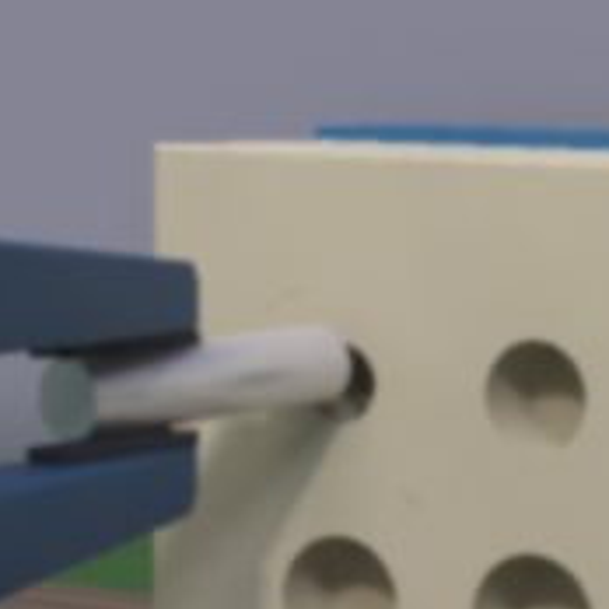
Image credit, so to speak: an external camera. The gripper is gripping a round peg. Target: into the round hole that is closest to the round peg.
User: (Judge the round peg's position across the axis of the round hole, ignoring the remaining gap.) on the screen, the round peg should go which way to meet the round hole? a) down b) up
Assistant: a
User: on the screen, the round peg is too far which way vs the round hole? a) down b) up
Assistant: b
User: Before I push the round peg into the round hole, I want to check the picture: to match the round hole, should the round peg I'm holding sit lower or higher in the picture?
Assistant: lower
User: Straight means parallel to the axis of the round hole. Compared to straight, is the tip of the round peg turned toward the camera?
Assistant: Yes
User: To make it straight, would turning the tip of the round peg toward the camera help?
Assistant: No
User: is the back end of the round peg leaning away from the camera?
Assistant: yes
